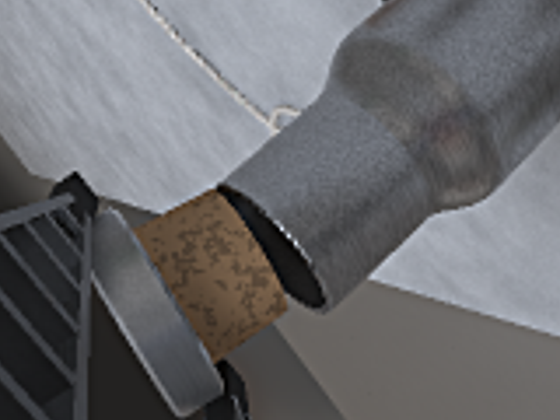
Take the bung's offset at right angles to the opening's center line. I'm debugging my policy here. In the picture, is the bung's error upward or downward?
Upward

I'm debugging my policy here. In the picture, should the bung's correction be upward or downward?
Downward

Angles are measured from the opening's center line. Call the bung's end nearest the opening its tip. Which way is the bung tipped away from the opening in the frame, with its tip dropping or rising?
dropping

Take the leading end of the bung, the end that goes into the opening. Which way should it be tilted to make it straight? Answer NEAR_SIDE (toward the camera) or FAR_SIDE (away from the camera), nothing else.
FAR_SIDE

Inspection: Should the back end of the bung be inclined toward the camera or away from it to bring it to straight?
The back end should be inclined 4° toward the camera.
